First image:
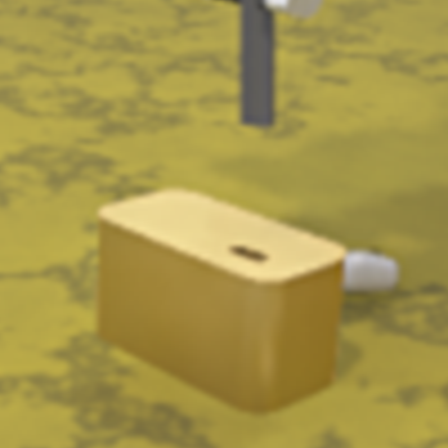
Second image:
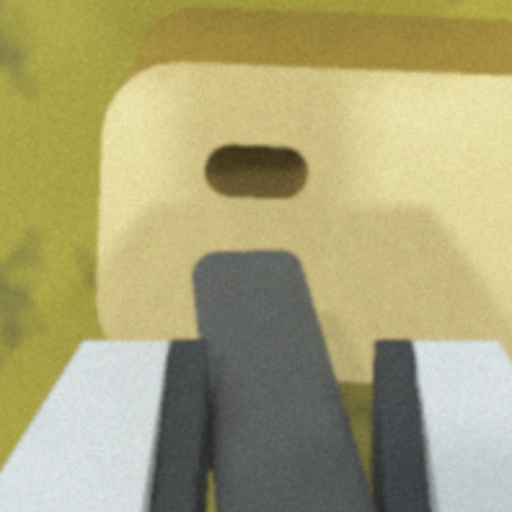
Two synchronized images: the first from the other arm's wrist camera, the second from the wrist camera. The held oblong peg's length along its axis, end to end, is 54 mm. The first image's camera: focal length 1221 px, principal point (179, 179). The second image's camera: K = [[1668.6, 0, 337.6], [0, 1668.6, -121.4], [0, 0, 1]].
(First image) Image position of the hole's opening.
(248, 253)
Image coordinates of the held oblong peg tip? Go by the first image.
(257, 124)
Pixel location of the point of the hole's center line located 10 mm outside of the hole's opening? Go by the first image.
(251, 207)
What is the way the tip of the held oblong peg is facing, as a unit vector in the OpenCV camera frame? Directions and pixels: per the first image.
[0.02, 0.97, 0.23]
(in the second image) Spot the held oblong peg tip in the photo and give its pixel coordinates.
(247, 275)
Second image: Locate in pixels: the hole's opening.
(256, 171)
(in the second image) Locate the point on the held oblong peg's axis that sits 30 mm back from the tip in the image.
(285, 462)
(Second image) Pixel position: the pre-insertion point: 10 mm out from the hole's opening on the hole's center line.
(253, 203)
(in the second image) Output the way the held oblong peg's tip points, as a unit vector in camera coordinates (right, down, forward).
[-0.12, -0.11, 0.99]
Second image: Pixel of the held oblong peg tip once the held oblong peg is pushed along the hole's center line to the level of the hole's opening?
(256, 174)
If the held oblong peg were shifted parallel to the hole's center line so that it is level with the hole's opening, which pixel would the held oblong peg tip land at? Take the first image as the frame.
(249, 253)
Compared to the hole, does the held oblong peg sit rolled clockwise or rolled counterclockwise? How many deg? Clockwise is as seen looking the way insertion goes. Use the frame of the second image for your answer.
counterclockwise, 2 degrees
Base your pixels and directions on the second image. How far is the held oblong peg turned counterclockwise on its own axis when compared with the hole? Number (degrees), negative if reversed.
2
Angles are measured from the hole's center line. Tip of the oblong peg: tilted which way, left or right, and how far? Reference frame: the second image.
6° to the left
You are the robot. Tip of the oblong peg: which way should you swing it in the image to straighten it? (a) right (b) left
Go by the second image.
a
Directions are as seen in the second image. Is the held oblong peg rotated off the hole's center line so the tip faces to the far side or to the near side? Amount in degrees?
near side, 1 degree
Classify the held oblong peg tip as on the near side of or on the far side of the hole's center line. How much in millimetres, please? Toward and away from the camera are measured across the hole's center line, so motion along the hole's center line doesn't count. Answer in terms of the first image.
0 mm
